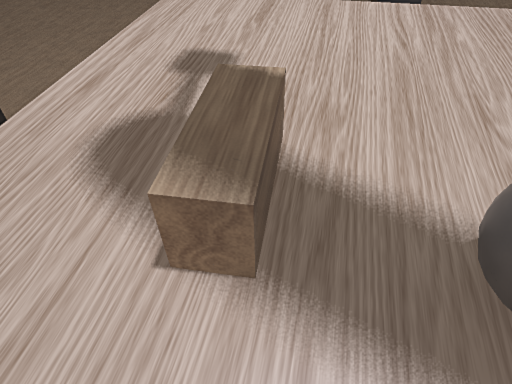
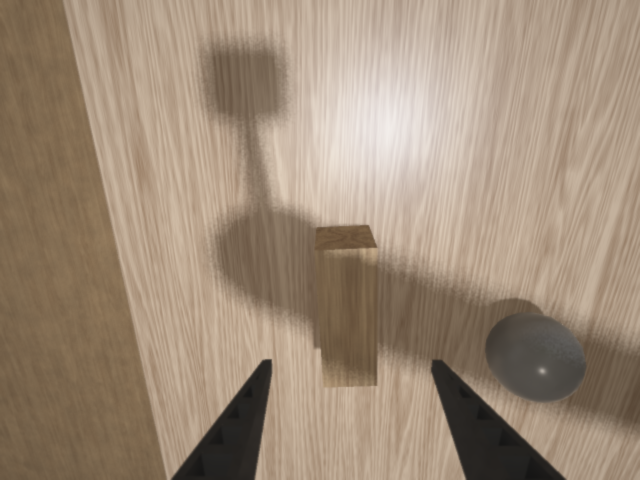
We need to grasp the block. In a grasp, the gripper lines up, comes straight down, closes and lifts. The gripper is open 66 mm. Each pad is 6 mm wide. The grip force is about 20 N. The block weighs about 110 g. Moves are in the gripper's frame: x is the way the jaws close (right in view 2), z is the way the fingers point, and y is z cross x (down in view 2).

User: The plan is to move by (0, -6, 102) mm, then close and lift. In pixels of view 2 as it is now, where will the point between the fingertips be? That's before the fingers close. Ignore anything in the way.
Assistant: (341, 256)

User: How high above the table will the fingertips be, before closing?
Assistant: 18 mm

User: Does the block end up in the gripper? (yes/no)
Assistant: yes

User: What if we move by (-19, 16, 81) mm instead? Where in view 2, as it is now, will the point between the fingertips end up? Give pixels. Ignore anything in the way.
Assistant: (313, 300)

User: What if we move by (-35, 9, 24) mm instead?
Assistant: (277, 346)

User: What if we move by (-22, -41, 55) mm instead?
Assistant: (304, 229)
